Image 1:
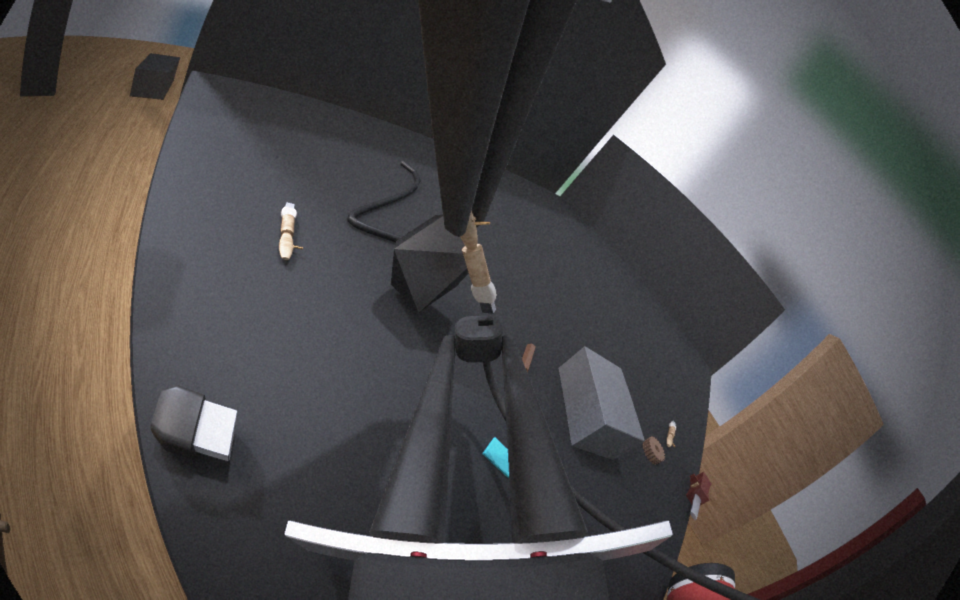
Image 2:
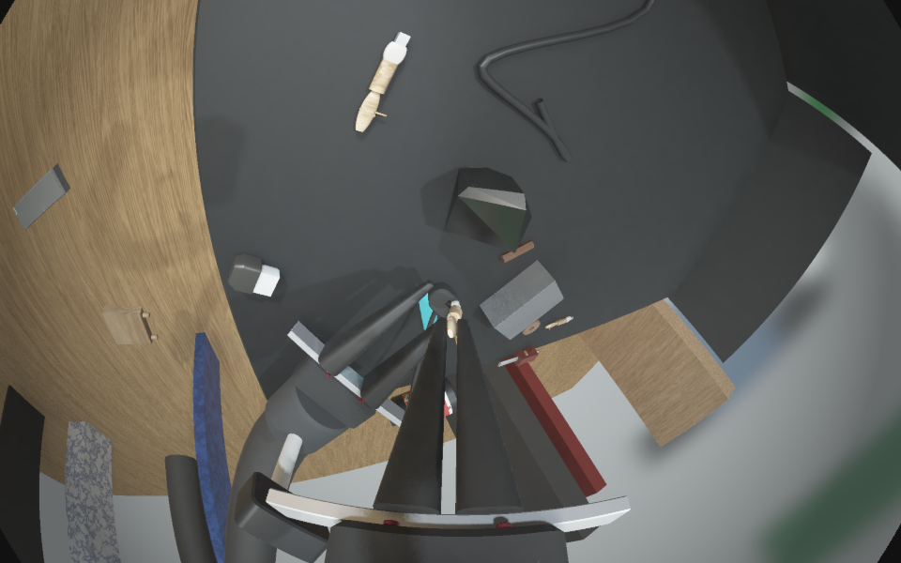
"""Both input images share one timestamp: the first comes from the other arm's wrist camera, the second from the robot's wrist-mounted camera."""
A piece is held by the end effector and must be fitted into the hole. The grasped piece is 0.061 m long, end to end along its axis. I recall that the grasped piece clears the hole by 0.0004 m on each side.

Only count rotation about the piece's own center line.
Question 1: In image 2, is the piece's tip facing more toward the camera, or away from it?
away

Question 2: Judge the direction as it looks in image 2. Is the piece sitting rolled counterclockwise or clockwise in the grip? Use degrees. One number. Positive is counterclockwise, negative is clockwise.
17.2
